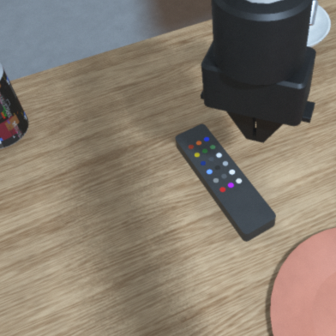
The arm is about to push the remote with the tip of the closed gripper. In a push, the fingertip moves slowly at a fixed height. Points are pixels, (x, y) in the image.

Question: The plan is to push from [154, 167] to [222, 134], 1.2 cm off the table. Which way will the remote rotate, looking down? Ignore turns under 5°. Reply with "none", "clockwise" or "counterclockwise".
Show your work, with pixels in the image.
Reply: In the image, it goes mostly right.
The center of mass is at [222, 178].
The push's line passes above the center of mass.
Pushing right, above the center of mass, turns it clockwise.
Answer: clockwise
